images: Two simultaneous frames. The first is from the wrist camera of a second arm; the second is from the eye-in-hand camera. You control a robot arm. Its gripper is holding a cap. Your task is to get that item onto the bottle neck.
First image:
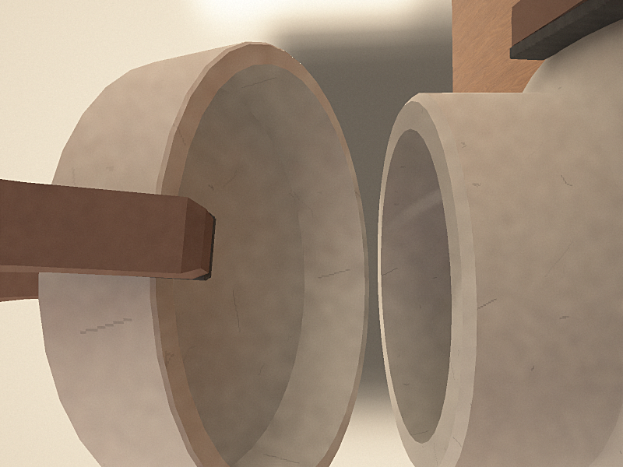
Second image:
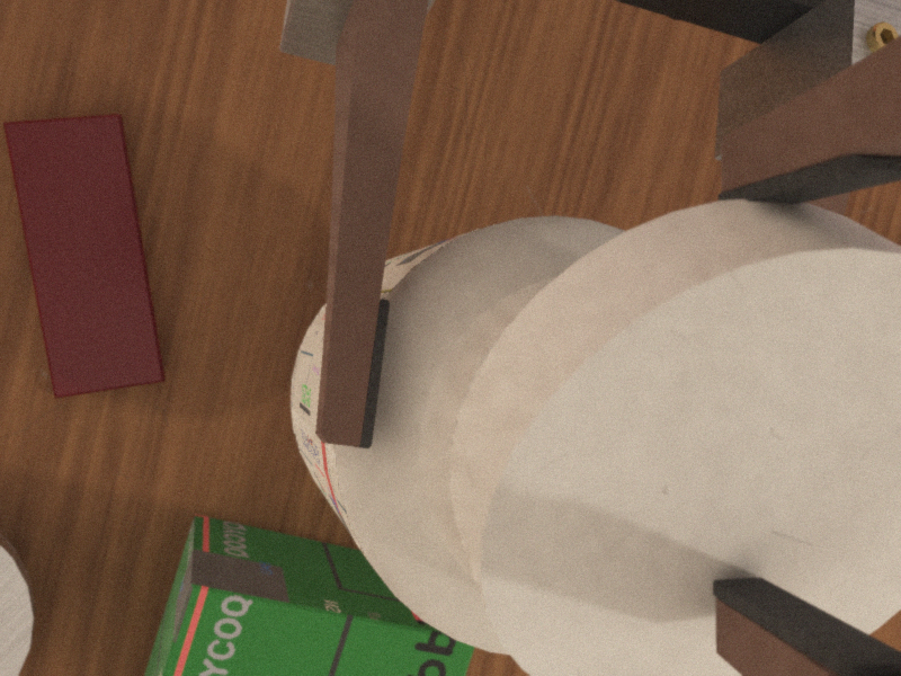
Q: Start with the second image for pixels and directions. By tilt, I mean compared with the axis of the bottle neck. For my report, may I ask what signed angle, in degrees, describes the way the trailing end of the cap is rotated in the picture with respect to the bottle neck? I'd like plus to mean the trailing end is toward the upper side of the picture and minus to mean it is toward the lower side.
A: -26°
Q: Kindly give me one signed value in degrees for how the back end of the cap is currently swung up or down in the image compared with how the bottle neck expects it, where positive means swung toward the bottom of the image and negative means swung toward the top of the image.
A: +26°
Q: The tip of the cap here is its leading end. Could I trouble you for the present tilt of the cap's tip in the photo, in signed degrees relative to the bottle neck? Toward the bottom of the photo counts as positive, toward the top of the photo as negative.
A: -26°
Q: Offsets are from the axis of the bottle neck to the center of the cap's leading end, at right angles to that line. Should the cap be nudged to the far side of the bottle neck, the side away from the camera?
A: Yes
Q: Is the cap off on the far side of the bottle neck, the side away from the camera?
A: No
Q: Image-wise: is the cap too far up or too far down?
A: Too far up
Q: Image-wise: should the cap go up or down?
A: Down
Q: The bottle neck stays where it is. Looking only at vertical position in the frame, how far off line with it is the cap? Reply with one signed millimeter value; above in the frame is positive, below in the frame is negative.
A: +4.2 mm
